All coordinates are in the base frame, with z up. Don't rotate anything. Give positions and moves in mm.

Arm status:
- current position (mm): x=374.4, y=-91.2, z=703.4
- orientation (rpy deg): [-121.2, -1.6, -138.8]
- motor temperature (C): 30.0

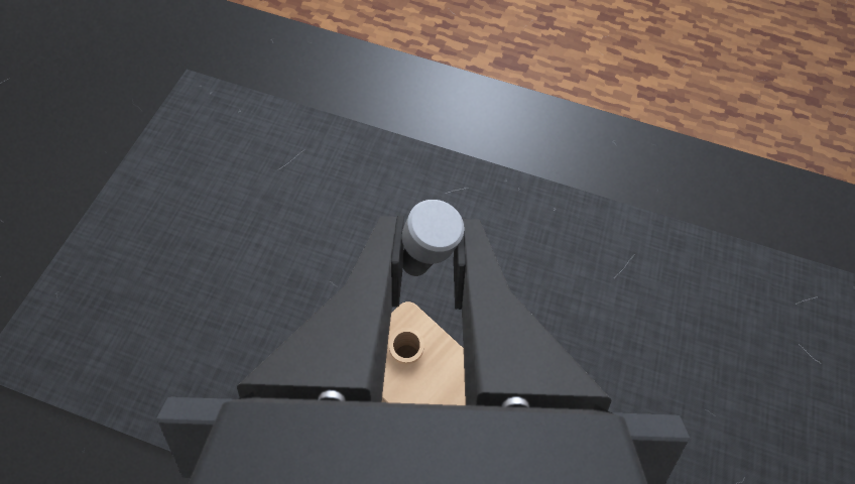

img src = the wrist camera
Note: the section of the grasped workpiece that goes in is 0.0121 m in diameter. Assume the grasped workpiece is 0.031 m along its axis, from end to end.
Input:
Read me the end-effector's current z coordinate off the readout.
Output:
703.4
